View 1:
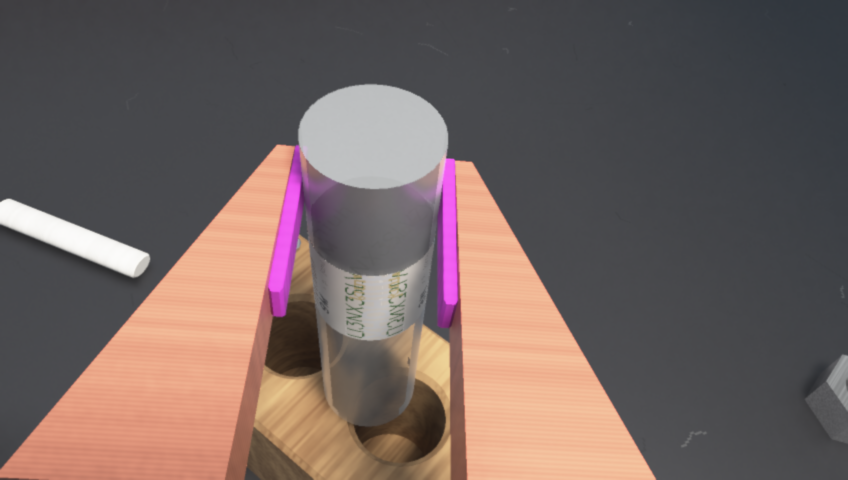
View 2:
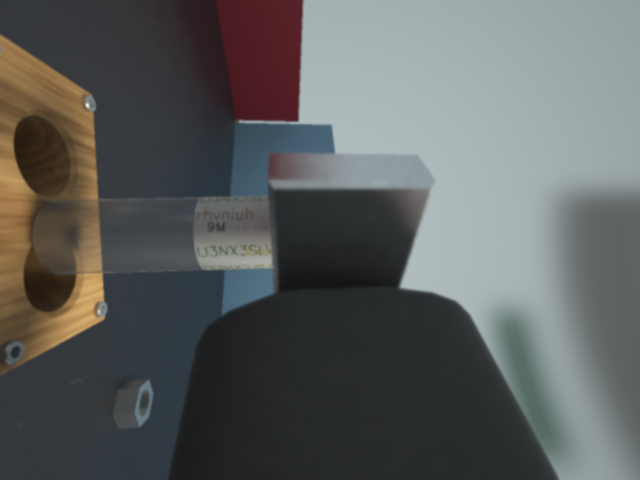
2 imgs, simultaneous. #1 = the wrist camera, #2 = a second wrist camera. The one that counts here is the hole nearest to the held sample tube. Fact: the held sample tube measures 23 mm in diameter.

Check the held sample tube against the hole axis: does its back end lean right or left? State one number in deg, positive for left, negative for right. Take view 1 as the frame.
2

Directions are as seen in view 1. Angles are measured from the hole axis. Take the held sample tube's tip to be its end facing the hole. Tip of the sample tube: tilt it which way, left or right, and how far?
2° to the left
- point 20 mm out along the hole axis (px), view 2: [126, 271]
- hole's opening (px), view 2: [57, 273]
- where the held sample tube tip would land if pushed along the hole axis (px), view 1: [369, 386]
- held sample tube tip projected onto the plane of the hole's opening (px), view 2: [57, 237]
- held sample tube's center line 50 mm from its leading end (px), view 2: [223, 233]

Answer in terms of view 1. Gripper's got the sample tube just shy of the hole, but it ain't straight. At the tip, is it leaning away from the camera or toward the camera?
Away
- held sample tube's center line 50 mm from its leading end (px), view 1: [371, 274]
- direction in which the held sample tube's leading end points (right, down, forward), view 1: [-0.07, 0.61, 0.79]

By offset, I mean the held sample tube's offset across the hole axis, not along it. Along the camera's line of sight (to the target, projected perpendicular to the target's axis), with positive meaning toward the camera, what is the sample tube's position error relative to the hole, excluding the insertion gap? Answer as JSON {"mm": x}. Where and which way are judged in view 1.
{"mm": -6.5}

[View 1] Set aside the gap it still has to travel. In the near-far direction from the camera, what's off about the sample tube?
It's too far from the camera.
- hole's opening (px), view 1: [400, 414]
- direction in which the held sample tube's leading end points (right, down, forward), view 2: [-1.00, 0.03, -0.07]
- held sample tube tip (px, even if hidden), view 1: [369, 385]
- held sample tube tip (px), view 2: [59, 237]
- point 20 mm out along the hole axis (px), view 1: [407, 376]
